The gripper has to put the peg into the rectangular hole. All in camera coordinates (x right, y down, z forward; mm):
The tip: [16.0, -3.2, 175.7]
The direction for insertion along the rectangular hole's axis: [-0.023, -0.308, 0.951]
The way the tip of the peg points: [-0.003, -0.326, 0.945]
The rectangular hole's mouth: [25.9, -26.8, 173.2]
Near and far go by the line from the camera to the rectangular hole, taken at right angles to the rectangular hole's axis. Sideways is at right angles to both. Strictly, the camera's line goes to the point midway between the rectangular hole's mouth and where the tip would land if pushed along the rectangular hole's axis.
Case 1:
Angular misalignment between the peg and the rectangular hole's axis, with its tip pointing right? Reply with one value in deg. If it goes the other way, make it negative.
2

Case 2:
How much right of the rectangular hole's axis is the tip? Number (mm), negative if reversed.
-20.8

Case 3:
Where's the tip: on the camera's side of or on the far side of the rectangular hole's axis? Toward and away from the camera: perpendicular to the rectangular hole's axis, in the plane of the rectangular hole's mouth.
far side
